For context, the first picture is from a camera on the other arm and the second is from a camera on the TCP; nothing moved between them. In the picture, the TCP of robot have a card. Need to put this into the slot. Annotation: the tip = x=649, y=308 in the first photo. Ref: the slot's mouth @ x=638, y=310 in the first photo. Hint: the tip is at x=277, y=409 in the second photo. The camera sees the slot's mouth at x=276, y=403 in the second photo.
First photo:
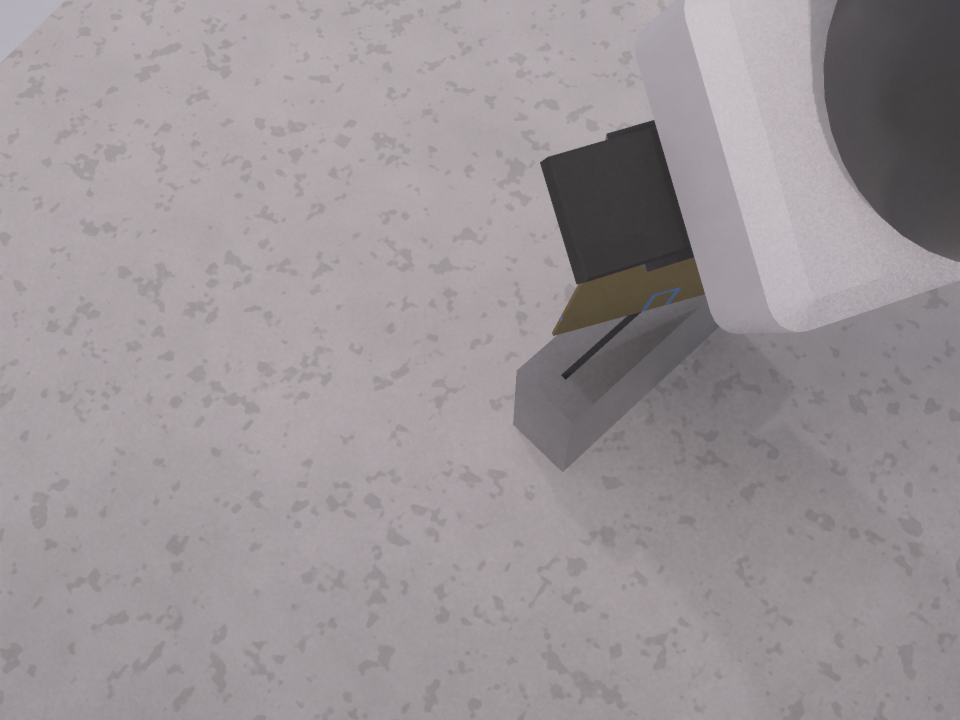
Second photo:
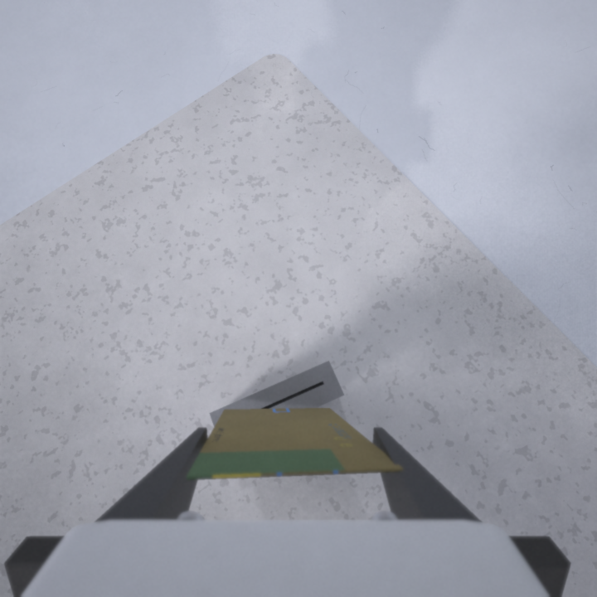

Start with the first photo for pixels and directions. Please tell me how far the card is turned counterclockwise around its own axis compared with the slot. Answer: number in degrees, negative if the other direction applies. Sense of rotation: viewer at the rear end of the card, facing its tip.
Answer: -23
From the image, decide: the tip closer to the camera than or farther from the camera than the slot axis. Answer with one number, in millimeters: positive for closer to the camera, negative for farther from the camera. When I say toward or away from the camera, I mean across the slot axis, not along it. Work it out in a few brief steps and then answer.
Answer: Tip at x=649, y=308, slot at x=638, y=310
Gap along the axis ≈ 4.9 mm
Pushed straight in, it lands at x=646, y=317
Its miss has a component of 4.1 px closer to the camera
Scale that way ≈ 3.42 px/mm
Offset = 4.1 / 3.42 = 1.2 mm
Final answer: 1.2
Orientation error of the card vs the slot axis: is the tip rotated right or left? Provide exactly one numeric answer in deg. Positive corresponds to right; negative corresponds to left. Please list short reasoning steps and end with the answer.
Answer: Tip at x=649, y=308
20 mm back along its center line: x=675, y=271
If it were straight, that would be at x=661, y=268
The difference has a component of 14.5 px right
At about 4.29 px/mm, that's 14.5 / 4.29 = 3.4 mm
Its rear end leans asin(3.4 / 20) = 10° that way, so its tip points left
Final answer: -10
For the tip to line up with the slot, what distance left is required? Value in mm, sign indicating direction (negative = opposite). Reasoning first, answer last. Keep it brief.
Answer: Tip at x=649, y=308, slot at x=638, y=310
Gap along the axis ≈ 4.9 mm
Pushed straight in, it lands at x=646, y=317
Its miss has a component of 9.9 px right
Scale that way ≈ 3.93 px/mm
Offset = 9.9 / 3.93 = 2.5 mm
Final answer: 2.5
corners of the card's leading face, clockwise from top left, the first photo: x=556, y=331, x=735, y=282, x=737, y=285, x=557, y=335
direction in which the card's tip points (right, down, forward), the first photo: [-0.16, 0.39, 0.91]
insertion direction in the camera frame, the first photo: [0.00, 0.43, 0.90]
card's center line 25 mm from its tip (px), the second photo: x=281, y=420
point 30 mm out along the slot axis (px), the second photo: x=270, y=408
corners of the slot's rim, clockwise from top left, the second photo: x=228, y=422, x=321, y=381, x=323, y=384, x=229, y=426
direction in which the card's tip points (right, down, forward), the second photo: [-0.11, 0.14, 0.98]
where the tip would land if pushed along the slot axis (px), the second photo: x=278, y=408
